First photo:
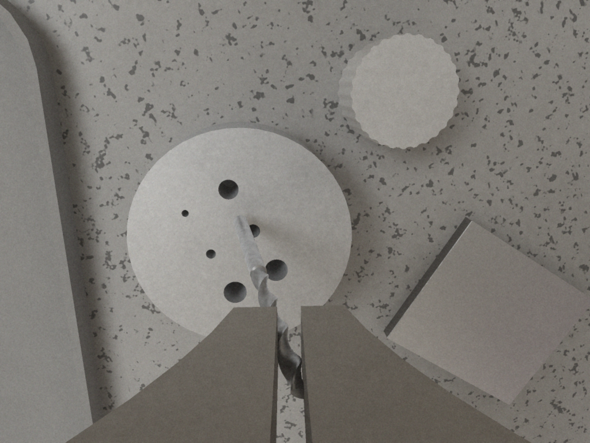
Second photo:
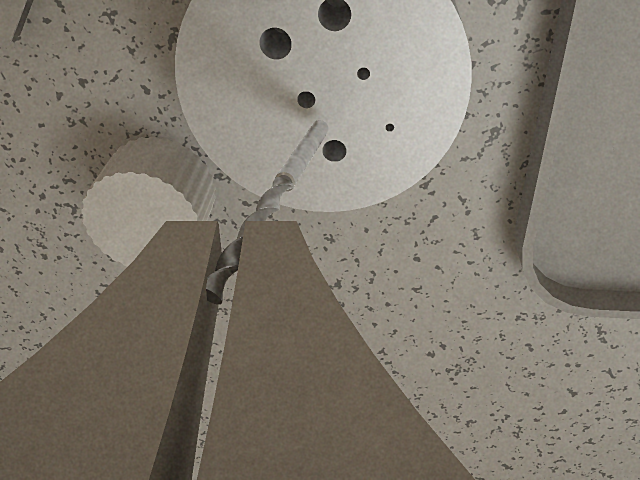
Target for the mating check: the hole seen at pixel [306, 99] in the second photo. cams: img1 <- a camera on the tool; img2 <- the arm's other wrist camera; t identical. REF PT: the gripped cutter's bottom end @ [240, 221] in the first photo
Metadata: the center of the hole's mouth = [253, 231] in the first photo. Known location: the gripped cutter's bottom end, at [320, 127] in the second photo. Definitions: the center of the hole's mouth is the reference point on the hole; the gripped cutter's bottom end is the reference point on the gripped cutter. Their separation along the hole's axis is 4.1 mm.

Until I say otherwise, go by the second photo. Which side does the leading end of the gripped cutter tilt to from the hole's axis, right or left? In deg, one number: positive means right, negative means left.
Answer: 9
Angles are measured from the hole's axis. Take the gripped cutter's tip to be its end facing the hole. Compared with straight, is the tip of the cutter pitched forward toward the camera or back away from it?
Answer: The tip is pitched back away from the camera.
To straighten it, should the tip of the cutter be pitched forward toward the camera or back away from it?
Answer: The tip should be pitched forward toward the camera.
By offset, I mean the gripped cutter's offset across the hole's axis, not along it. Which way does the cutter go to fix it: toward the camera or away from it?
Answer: Toward the camera, 3.3 mm.
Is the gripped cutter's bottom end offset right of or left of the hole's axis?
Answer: Right
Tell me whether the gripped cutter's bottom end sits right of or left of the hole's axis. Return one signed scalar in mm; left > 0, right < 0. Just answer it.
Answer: -3.8
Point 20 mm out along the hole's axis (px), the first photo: [254, 257]
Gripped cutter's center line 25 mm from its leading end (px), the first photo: [256, 268]
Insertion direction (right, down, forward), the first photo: [-0.10, -0.28, 0.96]
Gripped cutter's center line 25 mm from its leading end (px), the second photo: [288, 177]
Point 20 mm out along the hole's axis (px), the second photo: [295, 146]
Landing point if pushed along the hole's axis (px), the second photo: [322, 118]
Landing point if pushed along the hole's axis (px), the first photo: [240, 216]
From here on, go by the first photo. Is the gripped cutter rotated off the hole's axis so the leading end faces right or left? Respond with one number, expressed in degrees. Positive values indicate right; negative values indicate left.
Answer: -8
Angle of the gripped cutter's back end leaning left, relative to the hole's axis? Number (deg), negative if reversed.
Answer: -8
